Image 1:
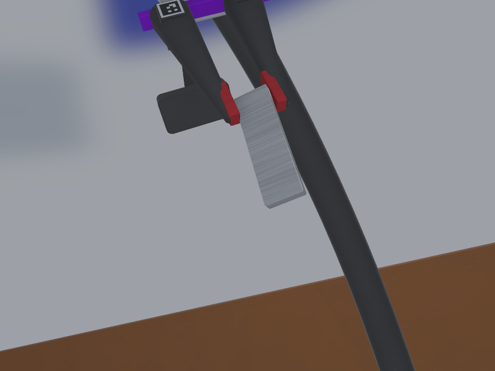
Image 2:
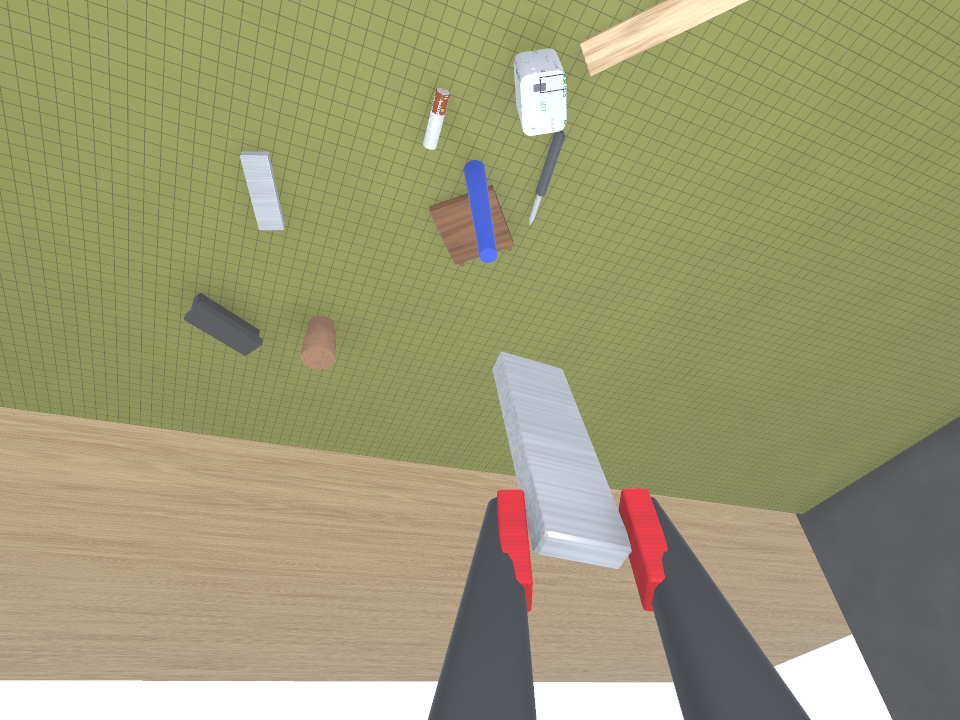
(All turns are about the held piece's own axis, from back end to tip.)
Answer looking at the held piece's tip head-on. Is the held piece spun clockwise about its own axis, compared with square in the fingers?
no
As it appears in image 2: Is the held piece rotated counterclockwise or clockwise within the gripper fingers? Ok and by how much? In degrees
clockwise, 22°
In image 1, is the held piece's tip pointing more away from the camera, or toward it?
toward
